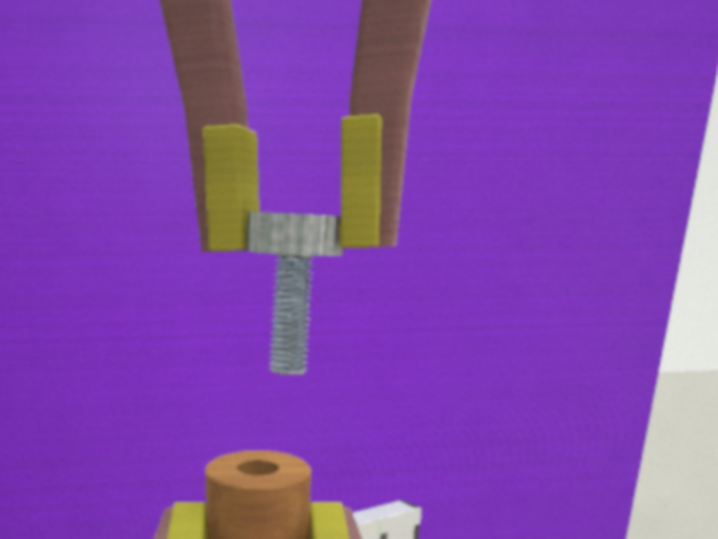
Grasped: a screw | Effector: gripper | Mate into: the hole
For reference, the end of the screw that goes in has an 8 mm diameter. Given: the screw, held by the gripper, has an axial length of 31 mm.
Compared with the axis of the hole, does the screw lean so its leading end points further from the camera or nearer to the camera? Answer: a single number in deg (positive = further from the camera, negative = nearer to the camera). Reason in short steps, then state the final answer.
If it were straight, the screw would be seen about 76° from end-on
It's seen about 79° from end-on
Its tail end leans 79 - 76 = 3° further from the camera, so its leading end points nearer to the camera
Final answer: -3
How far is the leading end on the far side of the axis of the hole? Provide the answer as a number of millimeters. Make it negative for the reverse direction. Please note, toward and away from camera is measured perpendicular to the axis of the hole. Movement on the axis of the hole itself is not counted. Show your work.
Leading end at (287, 371), hole at (258, 467)
Gap along the axis ≈ 18.1 mm
Pushed straight in, it lands at (286, 452)
Its miss has a component of 14.9 px further from the camera
Scale that way ≈ 1.63 px/mm
Offset = 14.9 / 1.63 = 9.1 mm
Final answer: +9.1
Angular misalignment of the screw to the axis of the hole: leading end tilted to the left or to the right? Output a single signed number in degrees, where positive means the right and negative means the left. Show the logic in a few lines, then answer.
Leading end at (287, 371)
30 mm back along its center line: (296, 217)
If it were straight, that would be at (290, 217)
The difference has a component of 6.6 px to the right
At about 5.17 px/mm, that's 6.6 / 5.17 = 1.3 mm
Its tail end leans asin(1.3 / 30) = 2° that way, so its leading end points to the left
Final answer: -2
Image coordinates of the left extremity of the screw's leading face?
(269, 370)
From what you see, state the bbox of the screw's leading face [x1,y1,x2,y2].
[269, 367, 305, 374]
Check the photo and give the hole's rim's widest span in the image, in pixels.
43
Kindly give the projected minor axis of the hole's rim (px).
15
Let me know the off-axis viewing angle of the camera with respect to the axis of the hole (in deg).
69
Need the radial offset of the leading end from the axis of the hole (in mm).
11.0
